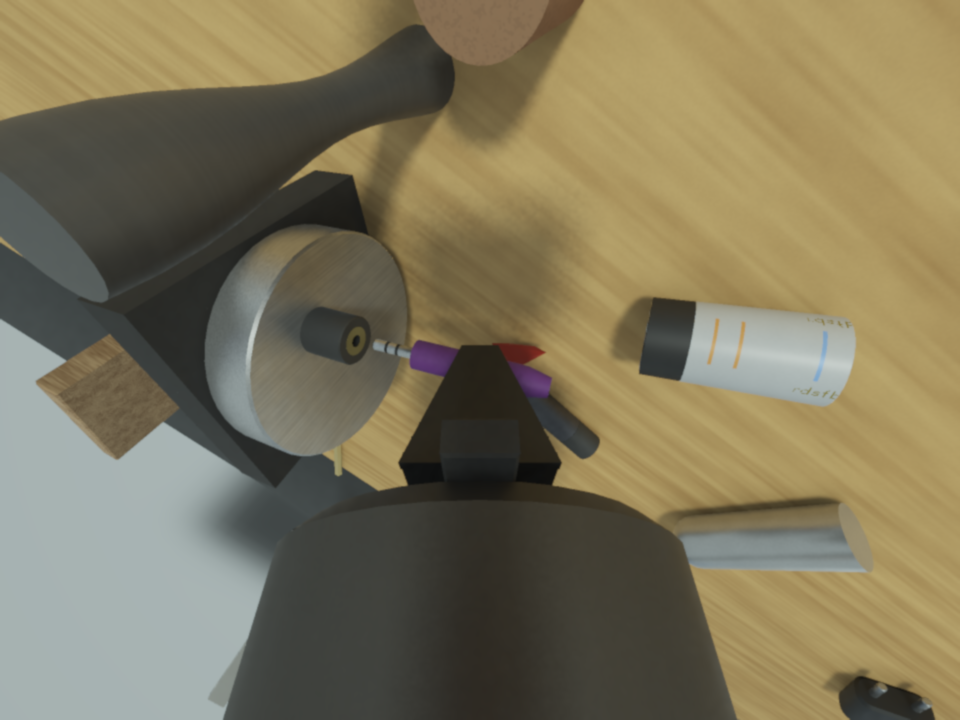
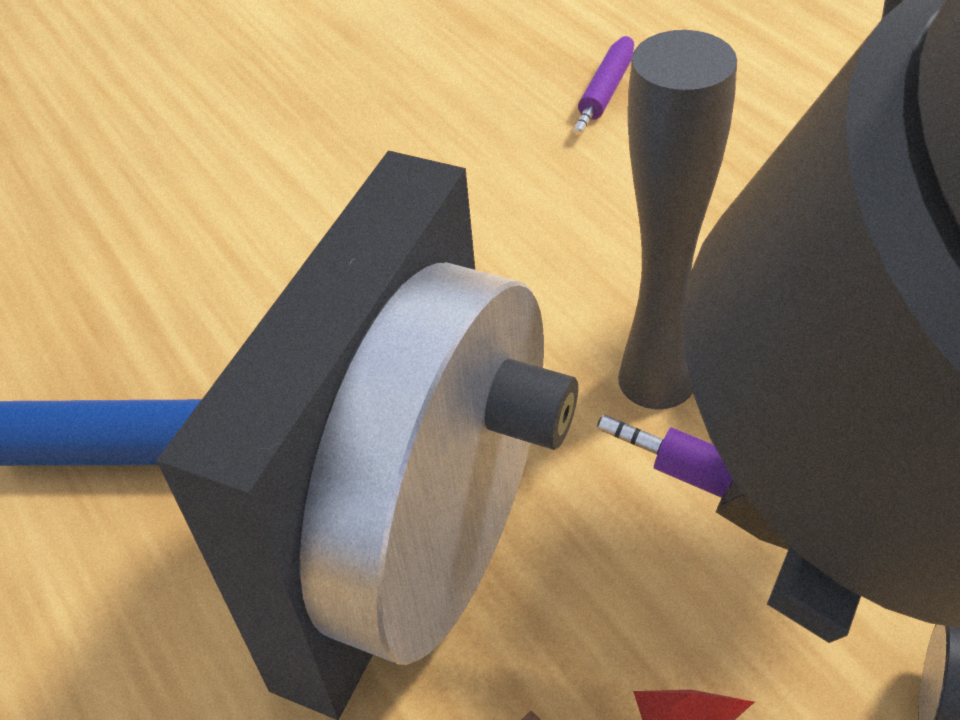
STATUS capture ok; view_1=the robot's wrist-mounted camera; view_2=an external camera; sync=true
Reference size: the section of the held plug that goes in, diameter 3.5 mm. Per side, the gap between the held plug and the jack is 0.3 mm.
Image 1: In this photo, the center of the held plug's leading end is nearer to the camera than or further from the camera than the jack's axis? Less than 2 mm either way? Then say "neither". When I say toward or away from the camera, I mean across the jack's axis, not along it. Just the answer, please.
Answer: neither
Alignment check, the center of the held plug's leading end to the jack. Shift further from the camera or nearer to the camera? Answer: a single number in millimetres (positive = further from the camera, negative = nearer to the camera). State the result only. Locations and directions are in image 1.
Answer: 0.5
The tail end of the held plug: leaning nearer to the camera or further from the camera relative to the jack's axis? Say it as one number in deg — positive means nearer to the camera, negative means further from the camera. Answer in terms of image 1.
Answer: -6.6
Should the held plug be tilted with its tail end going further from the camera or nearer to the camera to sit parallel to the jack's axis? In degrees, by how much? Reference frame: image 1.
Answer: Nearer, 6.6°
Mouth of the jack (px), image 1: [356, 341]
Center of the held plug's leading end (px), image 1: [374, 343]
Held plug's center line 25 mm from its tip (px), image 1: [449, 362]
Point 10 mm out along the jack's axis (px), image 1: [382, 348]
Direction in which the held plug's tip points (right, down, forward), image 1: [-0.95, -0.23, 0.19]
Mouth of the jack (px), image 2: [565, 414]
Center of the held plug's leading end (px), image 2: [599, 421]
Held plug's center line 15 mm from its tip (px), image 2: [666, 449]
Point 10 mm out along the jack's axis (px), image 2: [611, 427]
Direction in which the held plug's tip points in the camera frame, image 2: [-0.89, -0.37, 0.27]
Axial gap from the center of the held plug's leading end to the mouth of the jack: 7.1 mm
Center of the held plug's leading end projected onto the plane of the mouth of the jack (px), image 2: [567, 411]
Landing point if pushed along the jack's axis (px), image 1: [355, 338]
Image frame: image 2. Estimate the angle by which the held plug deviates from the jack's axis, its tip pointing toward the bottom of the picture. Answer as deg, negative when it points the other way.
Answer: -6.5
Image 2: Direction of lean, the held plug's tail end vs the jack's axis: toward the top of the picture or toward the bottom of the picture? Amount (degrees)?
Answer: Down, 6.5°
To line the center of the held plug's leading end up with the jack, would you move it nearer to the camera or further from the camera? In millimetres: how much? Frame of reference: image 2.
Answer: Nearer, 0.7 mm
